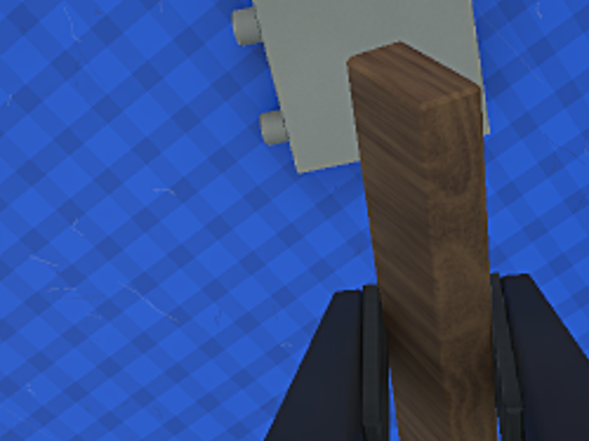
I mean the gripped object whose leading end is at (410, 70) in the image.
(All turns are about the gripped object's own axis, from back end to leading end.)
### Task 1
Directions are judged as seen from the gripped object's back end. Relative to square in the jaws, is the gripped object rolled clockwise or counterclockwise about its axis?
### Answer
clockwise
